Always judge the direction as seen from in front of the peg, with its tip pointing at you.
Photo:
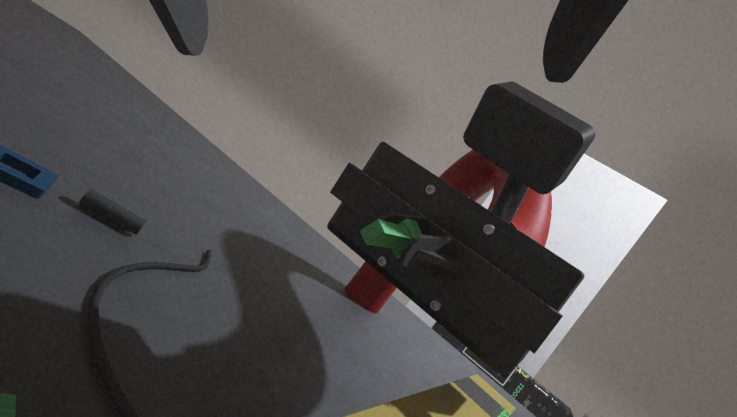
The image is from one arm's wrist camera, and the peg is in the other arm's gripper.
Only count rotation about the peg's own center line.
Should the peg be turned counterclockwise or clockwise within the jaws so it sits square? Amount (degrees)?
26.3° counterclockwise
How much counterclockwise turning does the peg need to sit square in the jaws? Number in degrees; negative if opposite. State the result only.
26.3
